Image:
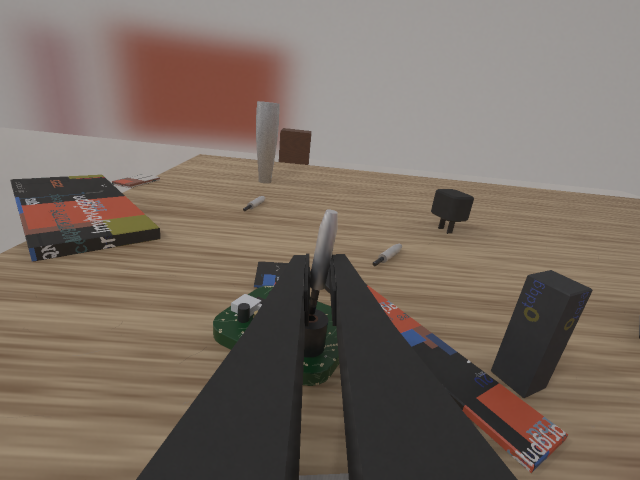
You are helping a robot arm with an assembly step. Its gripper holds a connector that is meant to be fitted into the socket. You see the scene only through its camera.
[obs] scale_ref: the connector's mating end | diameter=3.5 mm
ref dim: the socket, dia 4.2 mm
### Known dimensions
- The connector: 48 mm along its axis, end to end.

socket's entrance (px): (311, 318)
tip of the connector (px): (311, 313)
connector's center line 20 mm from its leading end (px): (319, 273)
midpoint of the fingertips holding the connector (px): (319, 268)
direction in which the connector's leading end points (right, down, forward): [-0.18, 0.92, 0.36]
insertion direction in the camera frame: [-0.10, 0.92, 0.38]
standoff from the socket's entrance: 0.2 mm
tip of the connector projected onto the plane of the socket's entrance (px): (310, 313)
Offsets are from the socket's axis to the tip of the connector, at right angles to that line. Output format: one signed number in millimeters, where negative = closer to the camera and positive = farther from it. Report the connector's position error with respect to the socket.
3.5
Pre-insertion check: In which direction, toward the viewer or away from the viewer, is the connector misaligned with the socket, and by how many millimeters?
Away from the viewer, 3.5 mm
